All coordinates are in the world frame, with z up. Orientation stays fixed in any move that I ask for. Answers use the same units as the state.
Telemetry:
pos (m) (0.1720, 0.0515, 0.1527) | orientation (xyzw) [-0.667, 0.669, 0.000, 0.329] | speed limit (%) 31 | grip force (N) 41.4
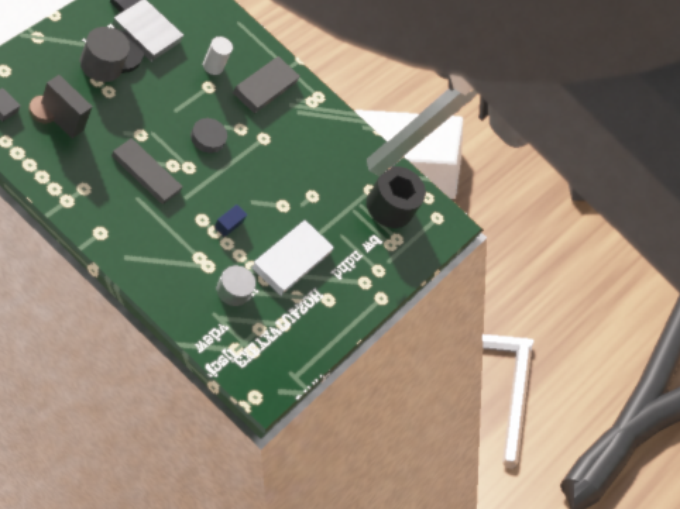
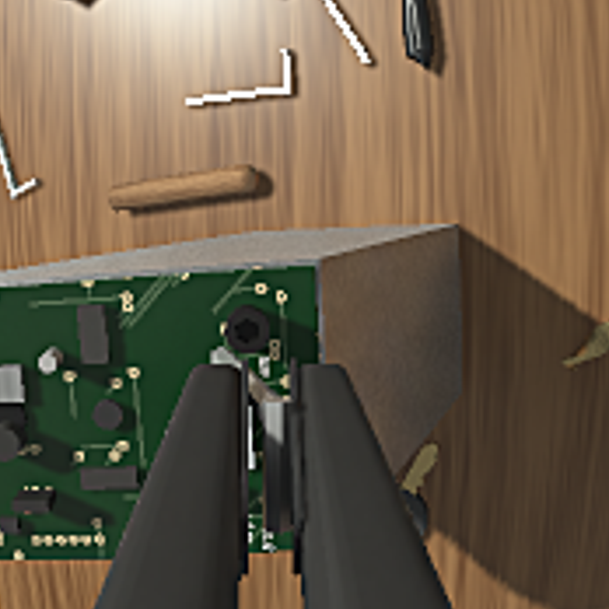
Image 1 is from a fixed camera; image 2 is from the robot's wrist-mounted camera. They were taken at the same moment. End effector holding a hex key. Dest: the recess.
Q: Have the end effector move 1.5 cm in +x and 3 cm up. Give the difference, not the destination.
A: (0.0150, 0.0000, 0.0300)

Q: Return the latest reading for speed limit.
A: 31%
